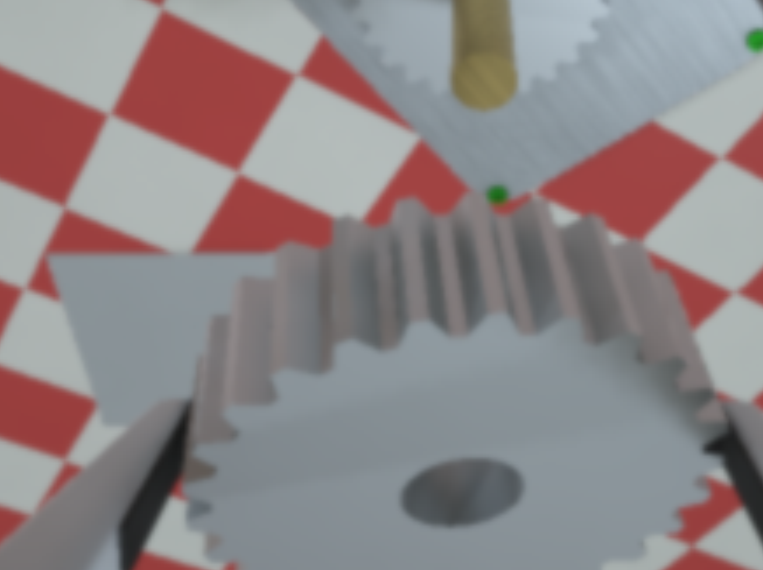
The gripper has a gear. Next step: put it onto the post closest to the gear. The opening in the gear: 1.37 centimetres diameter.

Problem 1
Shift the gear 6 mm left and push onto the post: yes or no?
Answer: No. That move goes the wrong way. Swing the gear's tail end 6.7° left and 4.7° to the near side, pivoting on its leading end. Move the gear 6 mm right. Then push it straight on.

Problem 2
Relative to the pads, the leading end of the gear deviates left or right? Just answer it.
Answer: Left
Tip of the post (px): [484, 82]
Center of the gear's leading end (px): [447, 371]
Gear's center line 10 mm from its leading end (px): [456, 443]
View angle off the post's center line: 31.3°
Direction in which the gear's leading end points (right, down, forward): [-0.12, -0.62, 0.78]
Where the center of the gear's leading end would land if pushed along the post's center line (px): [451, 82]
